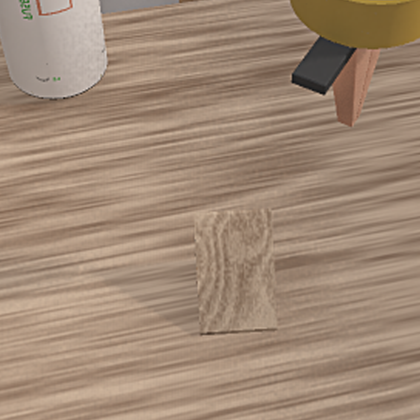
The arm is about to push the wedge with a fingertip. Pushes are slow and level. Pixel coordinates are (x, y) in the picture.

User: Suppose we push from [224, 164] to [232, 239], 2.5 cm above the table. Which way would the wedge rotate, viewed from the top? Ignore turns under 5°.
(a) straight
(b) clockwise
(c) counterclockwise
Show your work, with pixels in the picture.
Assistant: In the picture, it goes mostly down.
The center of mass is at [234, 267]. Projected to the push's height, it's at [234, 257].
The push's line passes through the center of mass.
Pushing down, through the center of mass, slides it with almost no turn.
Answer: a
